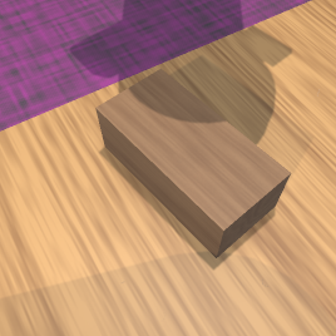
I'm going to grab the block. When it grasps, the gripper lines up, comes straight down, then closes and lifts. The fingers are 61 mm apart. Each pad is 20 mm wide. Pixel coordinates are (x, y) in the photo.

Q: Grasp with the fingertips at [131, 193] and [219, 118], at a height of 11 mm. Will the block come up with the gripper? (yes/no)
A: yes
